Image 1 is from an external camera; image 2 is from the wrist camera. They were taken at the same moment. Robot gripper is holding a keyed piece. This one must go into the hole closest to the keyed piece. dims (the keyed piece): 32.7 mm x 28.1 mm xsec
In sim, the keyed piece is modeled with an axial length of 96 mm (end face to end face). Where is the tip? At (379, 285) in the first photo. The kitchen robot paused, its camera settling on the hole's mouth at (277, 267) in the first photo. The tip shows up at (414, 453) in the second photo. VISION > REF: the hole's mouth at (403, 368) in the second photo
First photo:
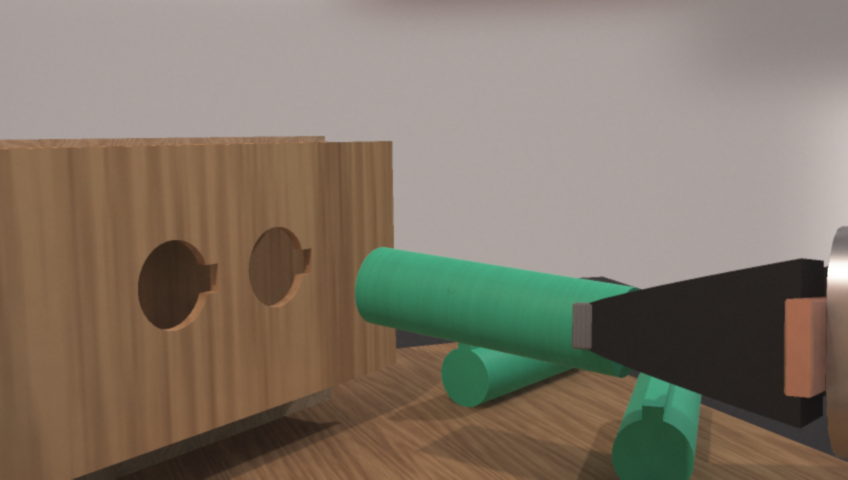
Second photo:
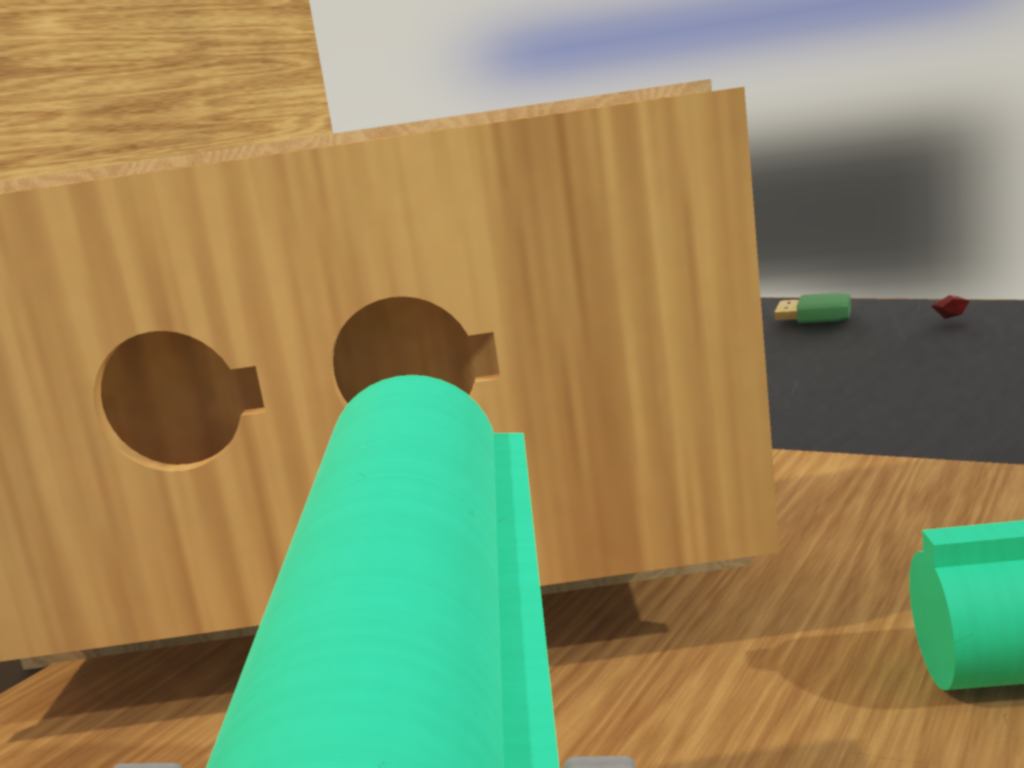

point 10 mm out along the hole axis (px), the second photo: (399, 380)
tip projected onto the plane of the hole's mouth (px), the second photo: (428, 385)
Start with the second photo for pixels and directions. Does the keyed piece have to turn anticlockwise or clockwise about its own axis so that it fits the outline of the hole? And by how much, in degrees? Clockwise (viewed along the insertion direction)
anticlockwise, 8°
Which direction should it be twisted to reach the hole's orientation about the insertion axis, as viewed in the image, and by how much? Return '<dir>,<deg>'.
counterclockwise,8
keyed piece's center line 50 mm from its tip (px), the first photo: (498, 307)
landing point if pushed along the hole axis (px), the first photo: (286, 276)
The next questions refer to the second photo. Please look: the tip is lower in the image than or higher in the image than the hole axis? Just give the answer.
lower
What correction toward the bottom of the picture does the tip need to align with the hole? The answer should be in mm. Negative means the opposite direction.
-4
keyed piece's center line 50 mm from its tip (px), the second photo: (388, 614)
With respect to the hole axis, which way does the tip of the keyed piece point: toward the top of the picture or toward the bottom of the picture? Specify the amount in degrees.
up, 4°
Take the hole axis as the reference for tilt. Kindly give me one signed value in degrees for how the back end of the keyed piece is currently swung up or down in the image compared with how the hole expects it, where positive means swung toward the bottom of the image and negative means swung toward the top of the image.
+4°
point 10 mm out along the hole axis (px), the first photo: (296, 268)
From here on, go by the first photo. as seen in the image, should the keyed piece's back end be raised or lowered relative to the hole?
it should be raised.
